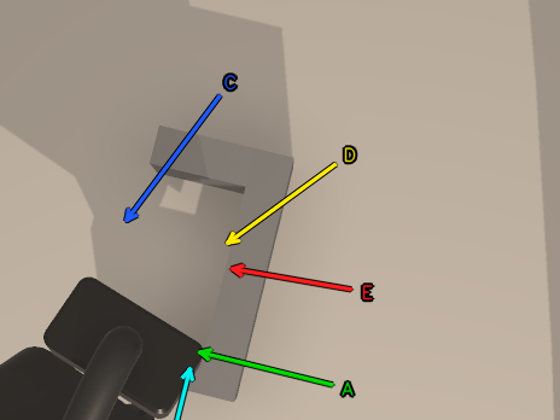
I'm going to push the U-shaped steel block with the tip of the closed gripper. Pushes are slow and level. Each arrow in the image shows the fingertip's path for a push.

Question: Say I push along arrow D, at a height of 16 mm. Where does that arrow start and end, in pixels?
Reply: From [335, 164] to [228, 242]

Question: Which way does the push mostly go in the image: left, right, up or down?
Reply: left

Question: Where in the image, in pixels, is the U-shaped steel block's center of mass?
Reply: [216, 268]

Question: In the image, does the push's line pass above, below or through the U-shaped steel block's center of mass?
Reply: Above it

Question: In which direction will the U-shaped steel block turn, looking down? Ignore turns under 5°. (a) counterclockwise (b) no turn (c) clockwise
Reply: a
